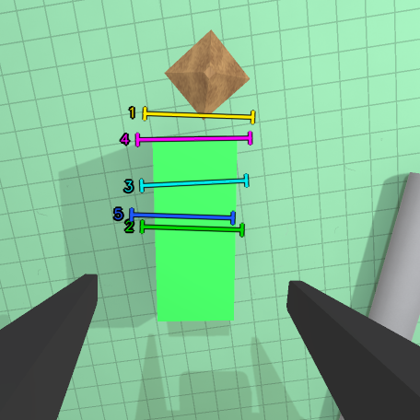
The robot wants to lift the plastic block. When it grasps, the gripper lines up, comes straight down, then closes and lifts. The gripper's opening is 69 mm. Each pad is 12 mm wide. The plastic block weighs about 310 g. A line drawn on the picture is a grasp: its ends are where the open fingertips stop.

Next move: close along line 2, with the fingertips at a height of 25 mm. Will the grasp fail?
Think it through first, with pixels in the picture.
Open fingertips: (142, 226) and (242, 229)
Way in: clear.
The fingers overlap it by 43 mm from their tips.
Width at the pads: 46 mm
Once gripped, the pads press on it head-on.
Weight: about 310 g
Center of mass: (191, 220), 8 mm horizontally from the middle of where it's gripped
The pads can hold that.
Answer: No
